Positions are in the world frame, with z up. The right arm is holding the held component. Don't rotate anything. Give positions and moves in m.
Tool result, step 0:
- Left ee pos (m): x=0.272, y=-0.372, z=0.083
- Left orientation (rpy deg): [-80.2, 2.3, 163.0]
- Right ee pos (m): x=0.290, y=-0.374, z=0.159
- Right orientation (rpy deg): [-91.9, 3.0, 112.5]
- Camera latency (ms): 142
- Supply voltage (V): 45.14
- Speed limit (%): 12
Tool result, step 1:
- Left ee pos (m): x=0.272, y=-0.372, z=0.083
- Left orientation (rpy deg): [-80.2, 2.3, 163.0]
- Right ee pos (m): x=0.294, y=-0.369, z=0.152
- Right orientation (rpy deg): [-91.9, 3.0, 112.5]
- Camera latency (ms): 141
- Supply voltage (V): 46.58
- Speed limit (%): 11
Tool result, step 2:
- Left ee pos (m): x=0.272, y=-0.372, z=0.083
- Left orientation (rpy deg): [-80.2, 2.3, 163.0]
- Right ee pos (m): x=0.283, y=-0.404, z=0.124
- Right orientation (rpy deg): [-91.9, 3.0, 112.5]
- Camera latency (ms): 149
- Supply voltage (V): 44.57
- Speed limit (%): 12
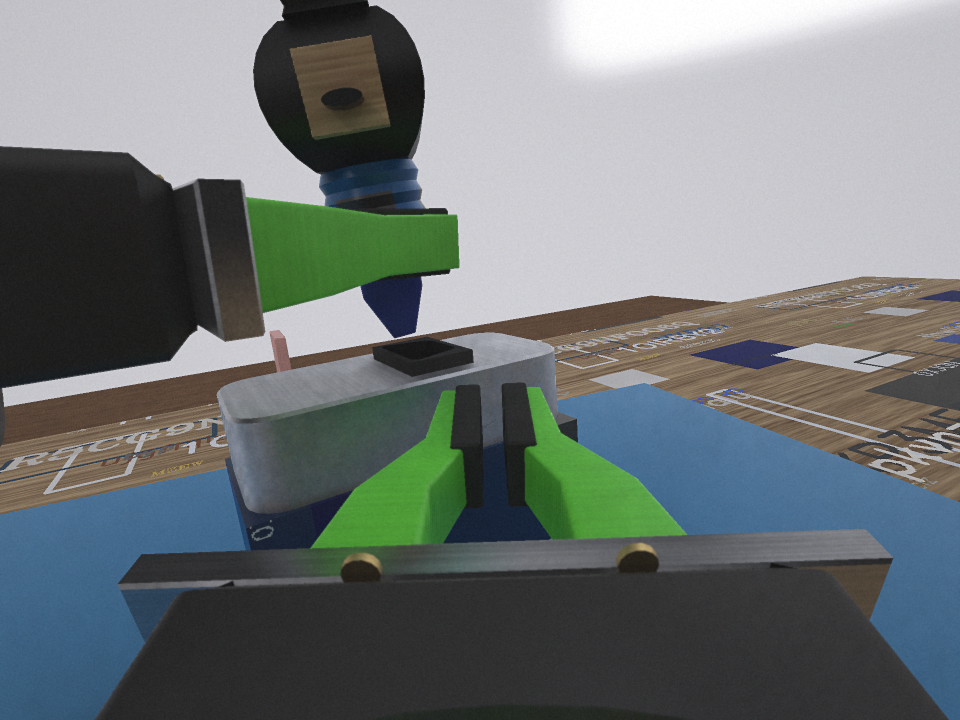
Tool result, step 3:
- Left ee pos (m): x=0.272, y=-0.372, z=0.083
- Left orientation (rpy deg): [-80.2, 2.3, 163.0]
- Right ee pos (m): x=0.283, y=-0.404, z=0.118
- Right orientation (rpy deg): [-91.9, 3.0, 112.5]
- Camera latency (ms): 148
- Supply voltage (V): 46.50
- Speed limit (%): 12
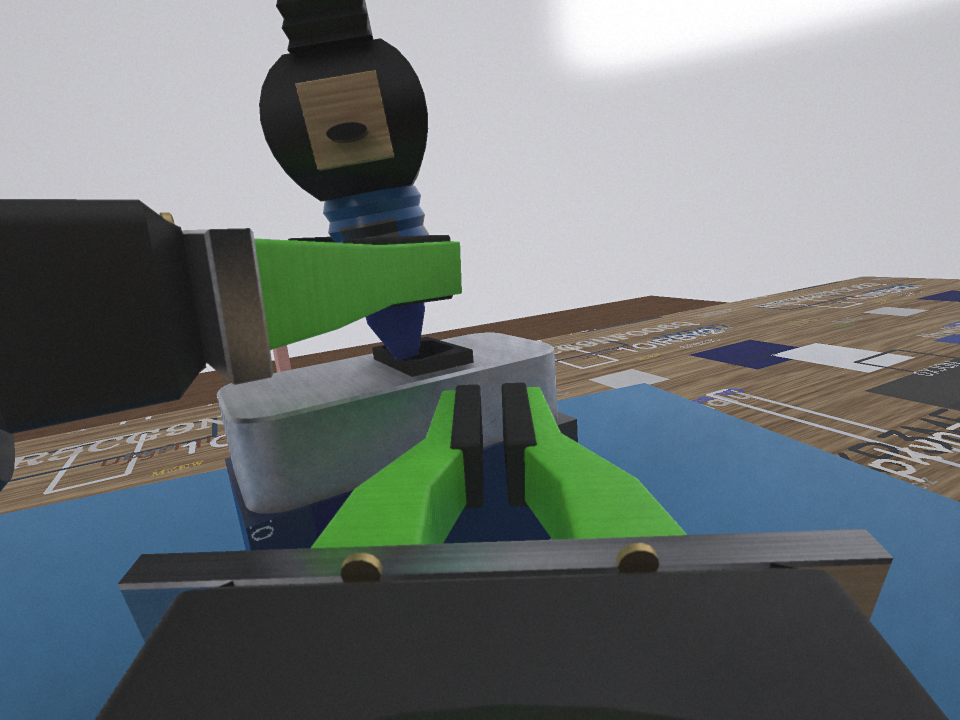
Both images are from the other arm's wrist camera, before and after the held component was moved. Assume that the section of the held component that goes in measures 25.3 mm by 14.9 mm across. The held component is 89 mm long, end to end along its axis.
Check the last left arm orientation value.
[-80.2, 2.3, 163.0]
